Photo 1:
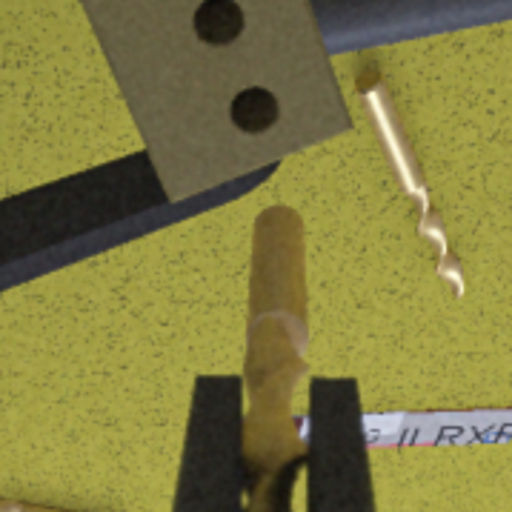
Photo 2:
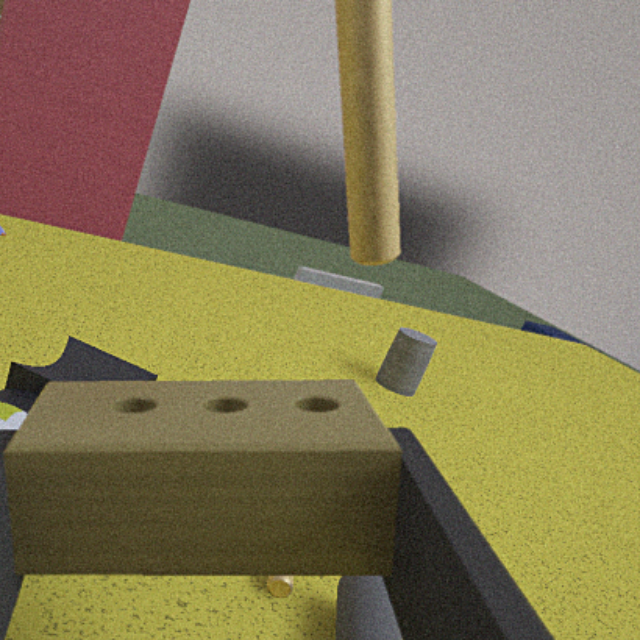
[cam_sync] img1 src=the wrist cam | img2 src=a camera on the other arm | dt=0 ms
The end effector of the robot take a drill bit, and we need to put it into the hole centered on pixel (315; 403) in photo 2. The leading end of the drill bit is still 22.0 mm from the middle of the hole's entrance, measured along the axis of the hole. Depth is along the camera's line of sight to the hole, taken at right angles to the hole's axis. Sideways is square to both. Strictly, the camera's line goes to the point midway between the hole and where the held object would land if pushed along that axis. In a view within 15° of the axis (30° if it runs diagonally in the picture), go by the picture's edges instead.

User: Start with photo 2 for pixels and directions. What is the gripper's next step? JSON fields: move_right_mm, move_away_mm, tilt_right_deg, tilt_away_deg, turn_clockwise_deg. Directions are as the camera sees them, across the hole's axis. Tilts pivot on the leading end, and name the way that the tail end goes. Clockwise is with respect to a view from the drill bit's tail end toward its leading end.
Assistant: {"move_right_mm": -7.2, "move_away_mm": 1.4, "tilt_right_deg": 6, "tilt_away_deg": 9, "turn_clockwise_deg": 0}
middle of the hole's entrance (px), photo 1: (254, 110)
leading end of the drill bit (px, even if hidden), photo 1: (278, 227)
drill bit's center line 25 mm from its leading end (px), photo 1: (277, 309)
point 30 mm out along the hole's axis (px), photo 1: (292, 200)
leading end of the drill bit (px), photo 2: (375, 259)
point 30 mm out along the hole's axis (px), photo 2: (324, 198)
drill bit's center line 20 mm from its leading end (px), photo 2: (367, 106)
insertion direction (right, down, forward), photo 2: [0.02, 0.95, 0.30]
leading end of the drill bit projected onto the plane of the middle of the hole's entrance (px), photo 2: (365, 409)
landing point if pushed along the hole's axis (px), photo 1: (252, 159)
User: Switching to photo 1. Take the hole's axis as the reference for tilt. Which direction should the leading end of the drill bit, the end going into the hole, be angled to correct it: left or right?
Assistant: left
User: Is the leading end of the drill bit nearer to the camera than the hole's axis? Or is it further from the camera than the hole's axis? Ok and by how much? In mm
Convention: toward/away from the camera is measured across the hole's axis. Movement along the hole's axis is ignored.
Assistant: 6.8 mm further
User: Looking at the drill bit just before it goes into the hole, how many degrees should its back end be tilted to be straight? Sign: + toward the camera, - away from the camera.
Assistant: -8°
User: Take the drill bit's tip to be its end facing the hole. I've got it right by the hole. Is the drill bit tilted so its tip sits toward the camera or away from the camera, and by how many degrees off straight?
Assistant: Tip away from the camera, 8°
